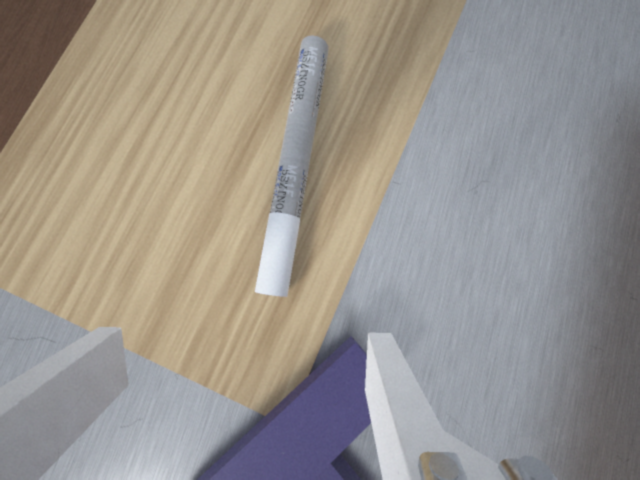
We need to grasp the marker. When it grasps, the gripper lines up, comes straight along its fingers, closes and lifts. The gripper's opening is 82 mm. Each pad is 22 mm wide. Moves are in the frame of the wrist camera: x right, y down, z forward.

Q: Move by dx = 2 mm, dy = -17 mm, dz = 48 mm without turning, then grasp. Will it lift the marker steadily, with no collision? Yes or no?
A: Yes
